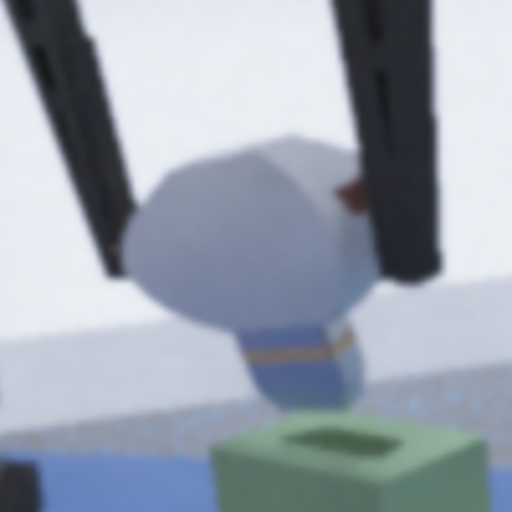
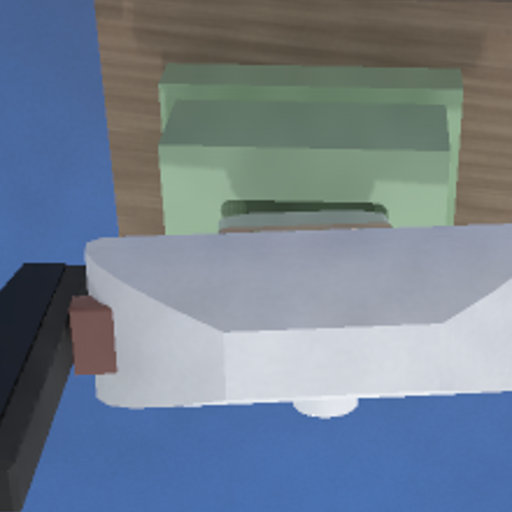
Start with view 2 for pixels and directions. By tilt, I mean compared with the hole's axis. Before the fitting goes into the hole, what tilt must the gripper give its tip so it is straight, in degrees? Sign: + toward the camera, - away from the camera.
+13°

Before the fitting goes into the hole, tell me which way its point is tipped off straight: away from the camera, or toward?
Away

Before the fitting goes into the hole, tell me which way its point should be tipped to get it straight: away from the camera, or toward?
Toward

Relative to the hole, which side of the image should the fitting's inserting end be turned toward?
Right

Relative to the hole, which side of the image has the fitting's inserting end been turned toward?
Left

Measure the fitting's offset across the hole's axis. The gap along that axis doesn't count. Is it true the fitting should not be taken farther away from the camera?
No

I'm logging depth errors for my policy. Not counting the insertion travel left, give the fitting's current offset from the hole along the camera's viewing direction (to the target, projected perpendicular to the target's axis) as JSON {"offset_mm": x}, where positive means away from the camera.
{"offset_mm": -3.3}

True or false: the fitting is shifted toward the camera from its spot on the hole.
True
